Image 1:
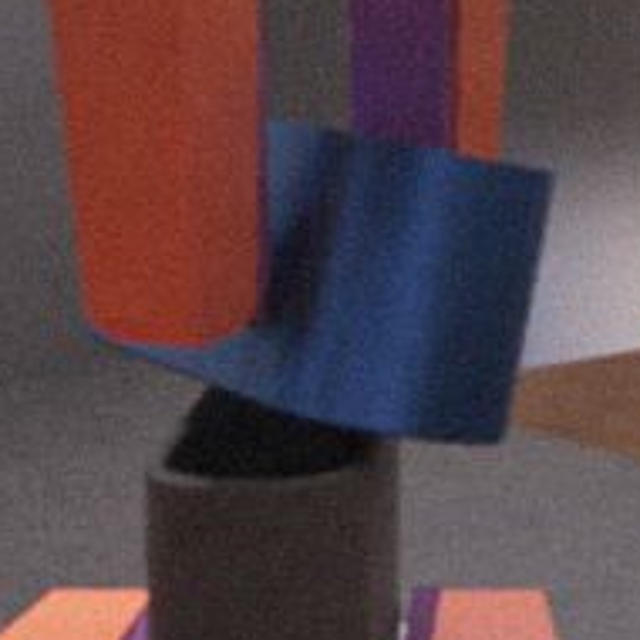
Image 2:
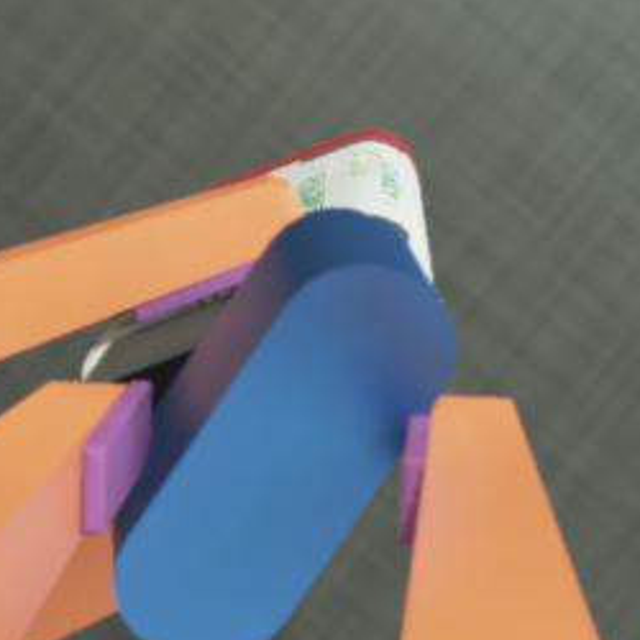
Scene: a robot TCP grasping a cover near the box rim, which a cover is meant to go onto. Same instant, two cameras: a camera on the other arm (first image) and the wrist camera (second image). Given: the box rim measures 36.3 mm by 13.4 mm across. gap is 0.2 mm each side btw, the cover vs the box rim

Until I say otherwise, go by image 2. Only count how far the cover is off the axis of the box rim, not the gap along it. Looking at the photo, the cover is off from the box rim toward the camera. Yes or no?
Yes

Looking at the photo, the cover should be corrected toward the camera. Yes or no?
No

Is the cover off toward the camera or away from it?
toward

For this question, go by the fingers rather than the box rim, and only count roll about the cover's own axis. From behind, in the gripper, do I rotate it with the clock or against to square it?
against

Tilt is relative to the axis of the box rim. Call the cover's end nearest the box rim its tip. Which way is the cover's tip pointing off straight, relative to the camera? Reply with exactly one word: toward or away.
toward

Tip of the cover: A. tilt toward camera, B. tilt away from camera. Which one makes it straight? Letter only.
B

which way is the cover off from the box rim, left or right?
right

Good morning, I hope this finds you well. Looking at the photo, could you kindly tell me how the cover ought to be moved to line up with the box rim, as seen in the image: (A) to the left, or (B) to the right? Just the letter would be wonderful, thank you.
A

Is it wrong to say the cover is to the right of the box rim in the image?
No

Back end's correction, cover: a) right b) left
b

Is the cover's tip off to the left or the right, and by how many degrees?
The left, 11°

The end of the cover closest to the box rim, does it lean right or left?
It leans left.

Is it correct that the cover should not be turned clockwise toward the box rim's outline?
No

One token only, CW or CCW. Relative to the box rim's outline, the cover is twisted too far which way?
CCW

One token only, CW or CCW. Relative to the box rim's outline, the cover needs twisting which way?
CW
